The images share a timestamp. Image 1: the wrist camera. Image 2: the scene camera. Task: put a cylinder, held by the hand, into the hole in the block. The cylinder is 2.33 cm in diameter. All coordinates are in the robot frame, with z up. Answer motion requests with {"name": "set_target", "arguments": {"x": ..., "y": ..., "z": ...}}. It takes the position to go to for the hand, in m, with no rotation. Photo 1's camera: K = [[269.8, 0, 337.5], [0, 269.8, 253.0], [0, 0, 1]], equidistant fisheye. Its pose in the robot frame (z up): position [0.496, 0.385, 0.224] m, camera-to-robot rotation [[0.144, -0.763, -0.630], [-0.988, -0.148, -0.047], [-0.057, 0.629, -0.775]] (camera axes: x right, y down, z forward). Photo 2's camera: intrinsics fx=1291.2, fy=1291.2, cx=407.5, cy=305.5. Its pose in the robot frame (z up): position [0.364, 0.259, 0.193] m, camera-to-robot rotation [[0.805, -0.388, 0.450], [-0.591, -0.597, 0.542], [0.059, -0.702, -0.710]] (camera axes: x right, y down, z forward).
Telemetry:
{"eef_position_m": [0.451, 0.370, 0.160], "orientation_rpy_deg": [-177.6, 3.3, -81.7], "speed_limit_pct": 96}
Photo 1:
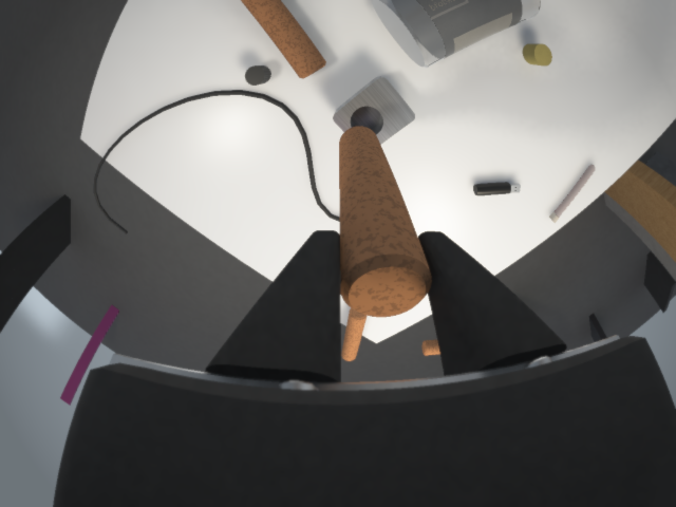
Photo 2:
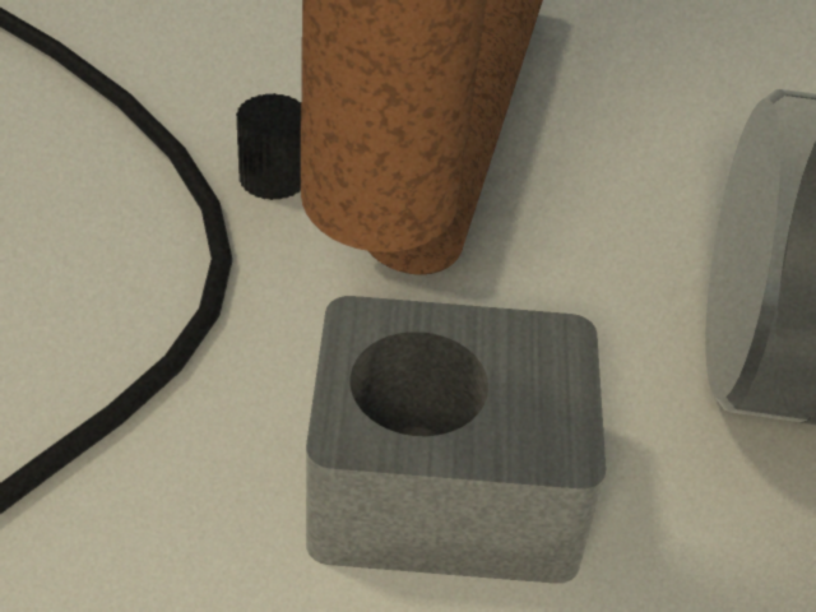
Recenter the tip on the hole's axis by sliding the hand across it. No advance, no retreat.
{"name": "set_target", "arguments": {"x": 0.458, "y": 0.365, "z": 0.160}}
